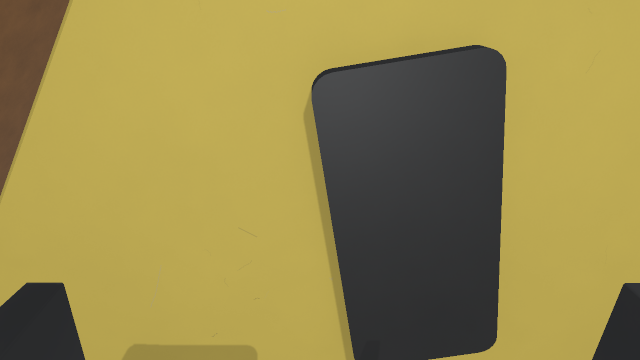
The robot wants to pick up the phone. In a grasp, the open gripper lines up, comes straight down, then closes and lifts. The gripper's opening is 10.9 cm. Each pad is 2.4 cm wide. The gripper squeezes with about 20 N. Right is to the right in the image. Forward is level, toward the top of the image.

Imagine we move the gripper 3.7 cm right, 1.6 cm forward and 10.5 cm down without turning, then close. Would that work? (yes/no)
yes

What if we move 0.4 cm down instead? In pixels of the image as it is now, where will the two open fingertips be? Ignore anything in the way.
(86, 315) and (593, 314)

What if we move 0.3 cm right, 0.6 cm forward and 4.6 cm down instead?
(162, 198) and (520, 202)
